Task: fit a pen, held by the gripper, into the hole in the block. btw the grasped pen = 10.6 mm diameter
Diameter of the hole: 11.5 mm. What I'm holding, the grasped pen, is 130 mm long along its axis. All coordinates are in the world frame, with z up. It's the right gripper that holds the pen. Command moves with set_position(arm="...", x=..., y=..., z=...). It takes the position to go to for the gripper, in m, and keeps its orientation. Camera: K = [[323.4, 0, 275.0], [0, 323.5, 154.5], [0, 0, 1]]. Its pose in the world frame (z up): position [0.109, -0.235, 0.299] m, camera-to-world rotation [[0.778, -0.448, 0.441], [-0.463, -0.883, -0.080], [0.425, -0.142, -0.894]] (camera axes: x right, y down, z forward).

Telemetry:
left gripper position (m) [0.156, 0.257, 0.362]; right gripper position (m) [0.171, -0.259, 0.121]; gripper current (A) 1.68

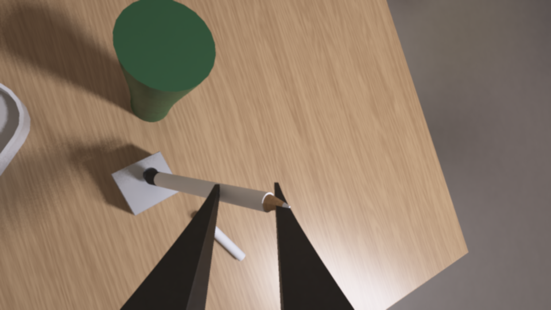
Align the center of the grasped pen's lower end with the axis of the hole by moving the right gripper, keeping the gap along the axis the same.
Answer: set_position(arm="right", x=0.173, y=-0.257, z=0.121)

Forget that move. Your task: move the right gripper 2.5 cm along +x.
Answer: set_position(arm="right", x=0.196, y=-0.259, z=0.121)
